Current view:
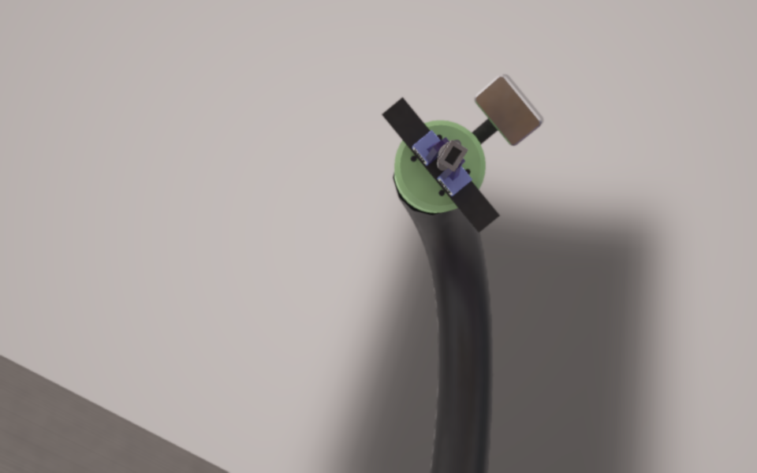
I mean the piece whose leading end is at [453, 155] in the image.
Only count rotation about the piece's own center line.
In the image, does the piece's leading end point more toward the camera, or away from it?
toward

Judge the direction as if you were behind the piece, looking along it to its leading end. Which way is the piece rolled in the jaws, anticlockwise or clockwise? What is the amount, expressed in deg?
18° clockwise

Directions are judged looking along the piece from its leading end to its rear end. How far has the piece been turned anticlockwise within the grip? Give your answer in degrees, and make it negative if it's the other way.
+18
